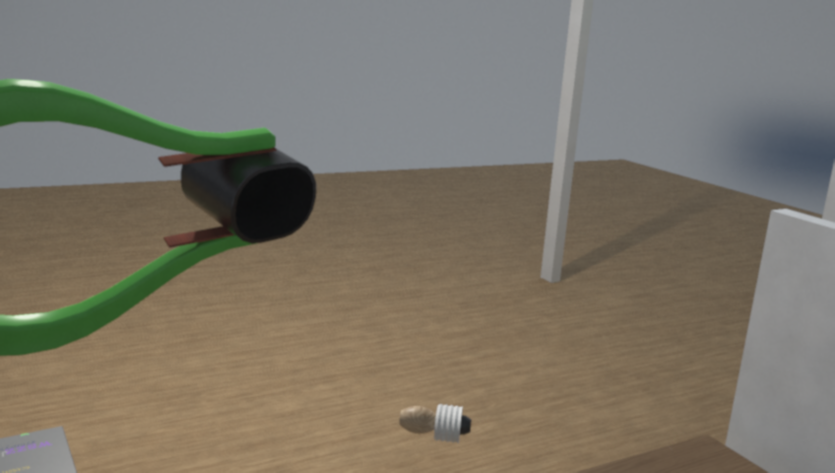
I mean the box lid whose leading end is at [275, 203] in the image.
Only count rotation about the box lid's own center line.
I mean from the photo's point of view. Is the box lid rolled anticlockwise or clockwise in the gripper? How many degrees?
clockwise, 6 degrees
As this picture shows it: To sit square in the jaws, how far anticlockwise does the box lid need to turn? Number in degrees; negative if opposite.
6
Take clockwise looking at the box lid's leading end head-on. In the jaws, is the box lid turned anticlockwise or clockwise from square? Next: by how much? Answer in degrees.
clockwise, 6 degrees
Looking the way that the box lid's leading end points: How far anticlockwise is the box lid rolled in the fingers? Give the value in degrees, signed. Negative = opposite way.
6
